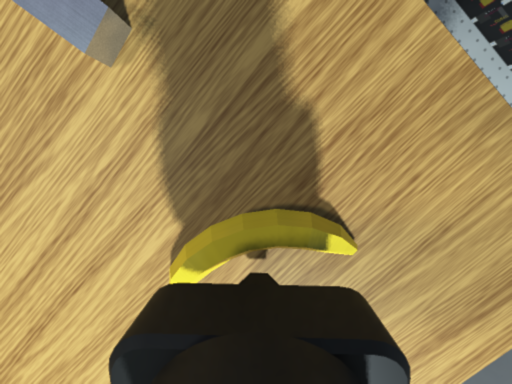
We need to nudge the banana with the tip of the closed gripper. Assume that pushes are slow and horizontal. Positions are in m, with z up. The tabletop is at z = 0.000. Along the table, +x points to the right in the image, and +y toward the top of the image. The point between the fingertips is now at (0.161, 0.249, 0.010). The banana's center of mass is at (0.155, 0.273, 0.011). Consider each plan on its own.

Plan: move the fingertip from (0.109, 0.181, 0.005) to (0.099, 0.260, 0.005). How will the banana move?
It slides, and turns clockwise by about 20° (seen from above).

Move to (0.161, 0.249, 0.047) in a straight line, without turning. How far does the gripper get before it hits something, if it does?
All the way

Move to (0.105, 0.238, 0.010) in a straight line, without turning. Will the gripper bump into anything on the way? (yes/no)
yes
